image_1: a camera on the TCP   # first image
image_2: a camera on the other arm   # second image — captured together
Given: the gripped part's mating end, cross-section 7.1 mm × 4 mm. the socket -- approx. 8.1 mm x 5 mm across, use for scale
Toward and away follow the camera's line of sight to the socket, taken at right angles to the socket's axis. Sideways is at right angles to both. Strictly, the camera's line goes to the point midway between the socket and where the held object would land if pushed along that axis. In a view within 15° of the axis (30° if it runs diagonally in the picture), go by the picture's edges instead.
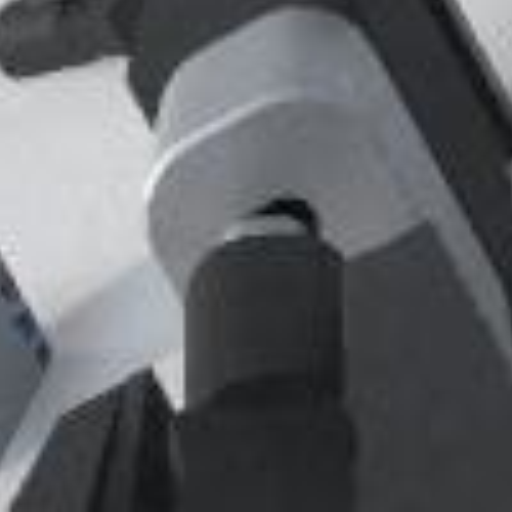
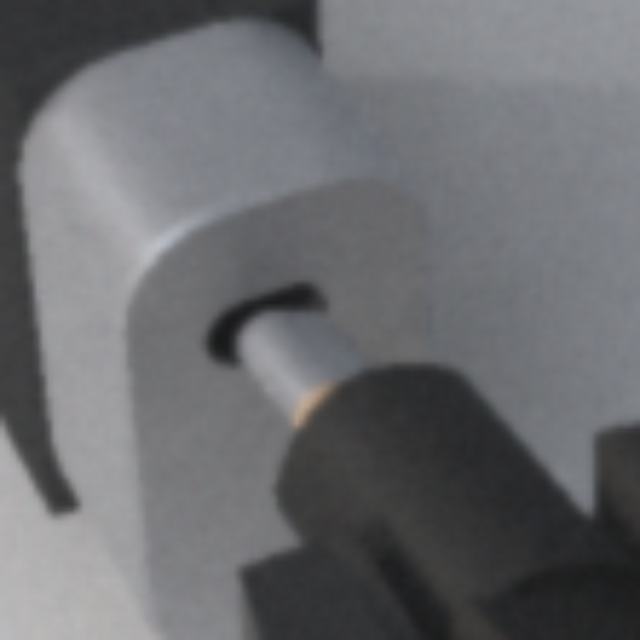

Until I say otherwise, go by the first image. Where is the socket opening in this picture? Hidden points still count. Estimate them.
(273, 237)
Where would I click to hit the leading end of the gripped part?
(265, 240)
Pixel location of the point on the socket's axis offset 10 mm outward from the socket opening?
(269, 305)
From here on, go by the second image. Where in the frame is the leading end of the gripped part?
(283, 335)
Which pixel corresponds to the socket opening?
(266, 325)
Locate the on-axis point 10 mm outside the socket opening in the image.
(331, 425)
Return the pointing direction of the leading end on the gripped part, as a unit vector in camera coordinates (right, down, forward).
[-0.49, -0.49, 0.72]
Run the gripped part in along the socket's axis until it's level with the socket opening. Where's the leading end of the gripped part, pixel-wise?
(266, 309)
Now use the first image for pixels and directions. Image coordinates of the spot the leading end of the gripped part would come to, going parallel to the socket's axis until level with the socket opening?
(266, 223)
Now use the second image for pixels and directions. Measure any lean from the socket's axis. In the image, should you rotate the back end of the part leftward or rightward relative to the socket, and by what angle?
Leftward, 5°
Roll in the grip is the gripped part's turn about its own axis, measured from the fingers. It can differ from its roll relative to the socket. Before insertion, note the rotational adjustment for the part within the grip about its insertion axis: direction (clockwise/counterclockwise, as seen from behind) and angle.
Counterclockwise, 26°
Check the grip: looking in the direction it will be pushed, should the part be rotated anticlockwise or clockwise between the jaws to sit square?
It should be rotated anticlockwise between the jaws.
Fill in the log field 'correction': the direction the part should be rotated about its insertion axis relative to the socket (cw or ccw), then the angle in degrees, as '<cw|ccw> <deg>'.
ccw 26
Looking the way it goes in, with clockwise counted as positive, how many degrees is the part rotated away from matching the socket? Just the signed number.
+26
